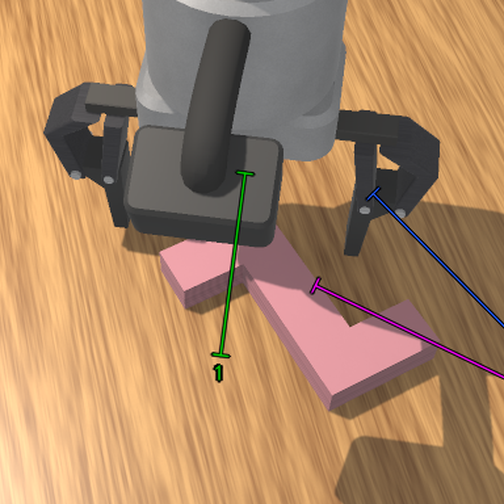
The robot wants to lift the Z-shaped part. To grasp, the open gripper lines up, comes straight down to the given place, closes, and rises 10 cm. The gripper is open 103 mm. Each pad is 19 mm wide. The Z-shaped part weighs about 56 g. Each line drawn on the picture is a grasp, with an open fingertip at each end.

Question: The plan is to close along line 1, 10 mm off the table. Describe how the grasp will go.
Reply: It's held firmly, and lifts cleanly.
